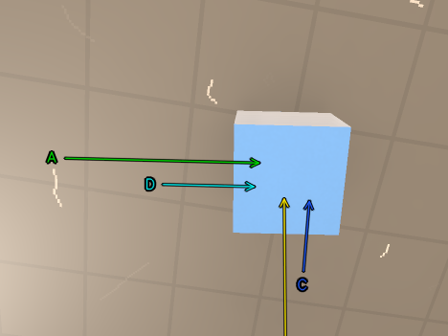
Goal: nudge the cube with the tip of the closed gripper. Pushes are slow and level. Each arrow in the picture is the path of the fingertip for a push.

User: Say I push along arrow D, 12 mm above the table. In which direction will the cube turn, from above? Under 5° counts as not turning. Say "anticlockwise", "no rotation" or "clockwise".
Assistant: anticlockwise
